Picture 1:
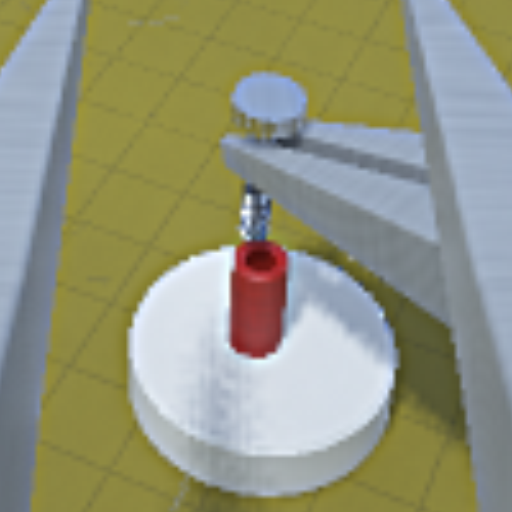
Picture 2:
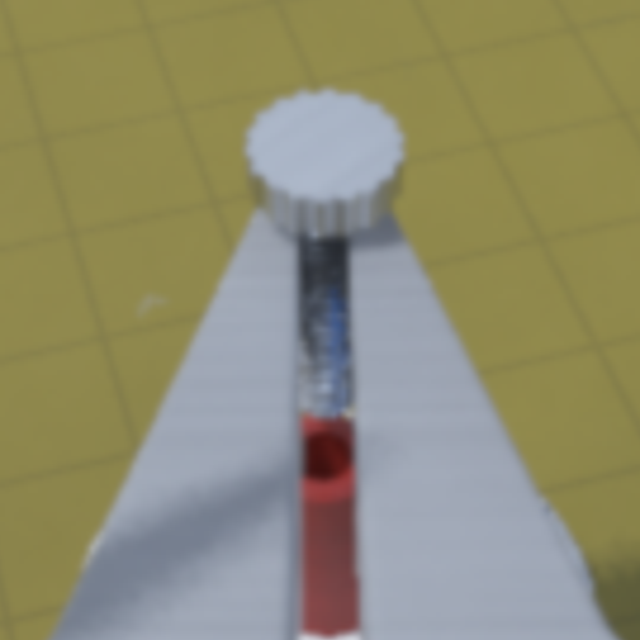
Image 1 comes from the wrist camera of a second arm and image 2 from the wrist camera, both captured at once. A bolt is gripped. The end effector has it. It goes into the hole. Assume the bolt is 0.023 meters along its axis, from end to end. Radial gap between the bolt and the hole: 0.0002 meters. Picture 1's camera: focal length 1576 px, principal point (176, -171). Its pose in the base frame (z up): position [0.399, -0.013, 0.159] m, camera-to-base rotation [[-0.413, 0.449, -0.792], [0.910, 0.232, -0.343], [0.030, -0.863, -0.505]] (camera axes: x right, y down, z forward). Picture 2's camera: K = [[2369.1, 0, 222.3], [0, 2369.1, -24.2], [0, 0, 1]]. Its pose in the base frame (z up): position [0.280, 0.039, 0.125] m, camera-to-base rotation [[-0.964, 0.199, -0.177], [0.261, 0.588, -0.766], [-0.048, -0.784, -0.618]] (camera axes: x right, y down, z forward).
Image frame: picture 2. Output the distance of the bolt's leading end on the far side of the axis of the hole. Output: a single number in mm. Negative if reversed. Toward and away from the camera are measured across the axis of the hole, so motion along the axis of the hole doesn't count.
1.7
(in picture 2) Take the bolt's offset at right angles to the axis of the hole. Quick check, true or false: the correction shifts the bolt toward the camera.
True
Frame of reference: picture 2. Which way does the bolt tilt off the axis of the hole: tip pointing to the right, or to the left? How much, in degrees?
1° left
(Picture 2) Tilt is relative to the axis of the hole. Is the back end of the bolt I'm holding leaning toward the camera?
Yes.
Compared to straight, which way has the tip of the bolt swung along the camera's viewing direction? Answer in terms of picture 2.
Away from the camera
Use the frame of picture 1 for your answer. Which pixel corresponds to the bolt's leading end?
(253, 231)
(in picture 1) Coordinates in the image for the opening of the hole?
(261, 257)
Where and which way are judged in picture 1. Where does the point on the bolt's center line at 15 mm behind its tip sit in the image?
(263, 147)
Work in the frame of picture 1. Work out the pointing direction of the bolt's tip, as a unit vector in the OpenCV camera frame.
[-0.06, 0.86, 0.50]
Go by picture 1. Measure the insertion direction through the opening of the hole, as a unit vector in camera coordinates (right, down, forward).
[-0.03, 0.86, 0.50]
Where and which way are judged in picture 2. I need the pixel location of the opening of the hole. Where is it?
(322, 452)
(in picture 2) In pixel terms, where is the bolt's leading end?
(324, 397)
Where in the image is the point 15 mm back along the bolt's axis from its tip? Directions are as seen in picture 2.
(324, 241)
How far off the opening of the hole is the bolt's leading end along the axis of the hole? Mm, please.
3.4 mm
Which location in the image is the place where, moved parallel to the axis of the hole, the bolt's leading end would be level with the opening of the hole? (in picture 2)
(325, 432)
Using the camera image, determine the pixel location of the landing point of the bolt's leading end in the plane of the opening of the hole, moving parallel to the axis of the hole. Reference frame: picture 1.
(252, 250)
